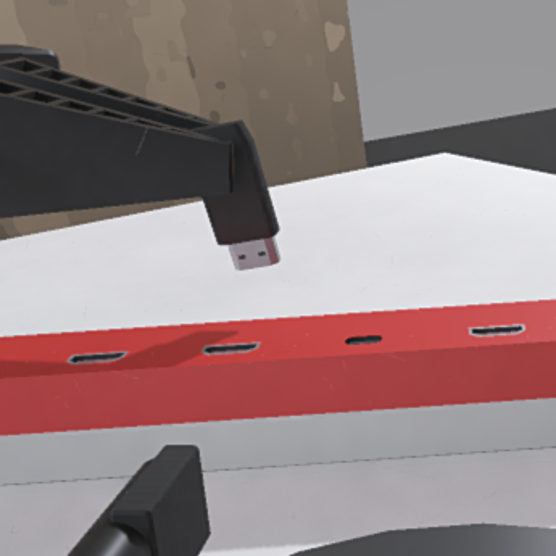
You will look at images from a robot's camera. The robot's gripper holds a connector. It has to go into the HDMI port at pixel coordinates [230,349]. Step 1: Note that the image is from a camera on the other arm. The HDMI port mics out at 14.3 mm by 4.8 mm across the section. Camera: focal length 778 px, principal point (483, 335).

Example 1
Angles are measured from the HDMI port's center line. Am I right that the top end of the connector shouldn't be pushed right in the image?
No
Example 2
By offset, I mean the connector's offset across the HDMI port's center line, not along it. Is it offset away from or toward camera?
Away
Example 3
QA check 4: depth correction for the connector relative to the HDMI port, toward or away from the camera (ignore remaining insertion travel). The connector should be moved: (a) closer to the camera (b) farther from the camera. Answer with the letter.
a
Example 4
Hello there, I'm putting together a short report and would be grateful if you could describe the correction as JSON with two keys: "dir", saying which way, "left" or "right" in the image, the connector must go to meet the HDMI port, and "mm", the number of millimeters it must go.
{"dir": "left", "mm": 12}
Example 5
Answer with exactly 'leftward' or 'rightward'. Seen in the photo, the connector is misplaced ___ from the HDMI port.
rightward
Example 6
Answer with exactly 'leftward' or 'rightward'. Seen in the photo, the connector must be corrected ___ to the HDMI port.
leftward
